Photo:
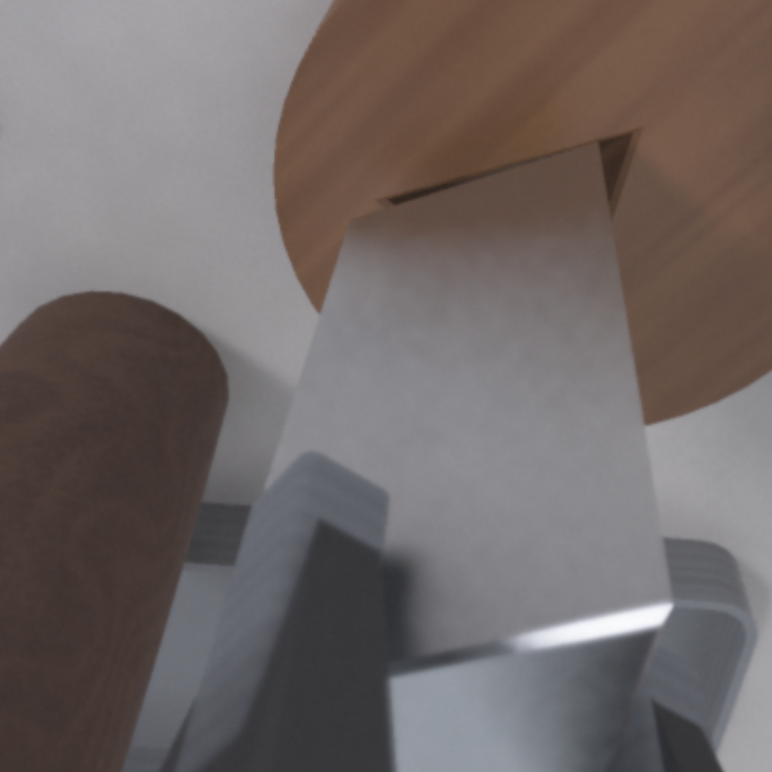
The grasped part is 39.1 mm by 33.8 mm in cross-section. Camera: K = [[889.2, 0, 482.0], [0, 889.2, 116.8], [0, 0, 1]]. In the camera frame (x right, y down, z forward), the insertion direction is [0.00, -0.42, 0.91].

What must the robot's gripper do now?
Tilt the grasped part's rear end 2.5° right, pivoting on its leading end. Turn it 4.0° clockwise, as seen from its rear end. Shift the grasped part 5 mm right and 6 mm to the far side. Then push it straight in.
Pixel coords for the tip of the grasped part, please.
(498, 239)
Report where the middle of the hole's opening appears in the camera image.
(528, 230)
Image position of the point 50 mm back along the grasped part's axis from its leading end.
(485, 516)
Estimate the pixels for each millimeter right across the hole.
6.0
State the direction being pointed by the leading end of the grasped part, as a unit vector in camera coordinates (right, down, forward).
[0.04, -0.44, 0.90]
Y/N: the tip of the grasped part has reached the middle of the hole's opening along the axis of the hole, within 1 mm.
No
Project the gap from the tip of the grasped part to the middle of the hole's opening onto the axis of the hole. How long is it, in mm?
11 mm
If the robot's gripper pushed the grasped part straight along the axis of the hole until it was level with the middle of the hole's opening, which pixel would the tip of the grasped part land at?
(496, 202)
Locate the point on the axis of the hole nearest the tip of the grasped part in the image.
(531, 268)
